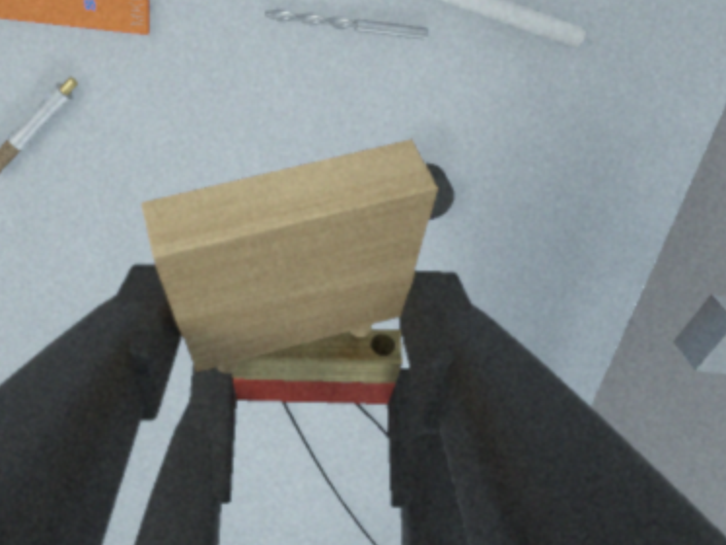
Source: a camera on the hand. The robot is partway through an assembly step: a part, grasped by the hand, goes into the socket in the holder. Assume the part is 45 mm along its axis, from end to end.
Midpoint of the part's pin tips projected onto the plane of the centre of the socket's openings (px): [294, 352]
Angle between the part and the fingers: 58.4°
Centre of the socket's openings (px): [316, 343]
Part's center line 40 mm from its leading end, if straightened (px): [298, 218]
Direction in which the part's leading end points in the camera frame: [0.02, 0.48, 0.88]
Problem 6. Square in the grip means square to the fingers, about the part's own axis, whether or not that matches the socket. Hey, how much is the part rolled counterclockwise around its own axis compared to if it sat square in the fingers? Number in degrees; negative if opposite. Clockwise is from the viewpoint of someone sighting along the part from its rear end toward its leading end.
17.4
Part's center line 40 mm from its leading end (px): [290, 218]
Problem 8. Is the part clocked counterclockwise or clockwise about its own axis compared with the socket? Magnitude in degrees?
Counterclockwise, 17.4°
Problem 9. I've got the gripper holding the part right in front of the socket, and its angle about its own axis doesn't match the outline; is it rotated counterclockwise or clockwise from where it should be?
It's rotated 17.4° counterclockwise from where it should be.
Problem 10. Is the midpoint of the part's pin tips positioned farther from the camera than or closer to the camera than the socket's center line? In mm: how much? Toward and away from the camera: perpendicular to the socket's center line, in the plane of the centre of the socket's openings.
Closer, 2.4 mm
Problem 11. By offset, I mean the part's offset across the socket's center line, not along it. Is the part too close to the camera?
Yes.
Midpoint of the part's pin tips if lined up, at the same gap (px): [317, 335]
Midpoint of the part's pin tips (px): [294, 345]
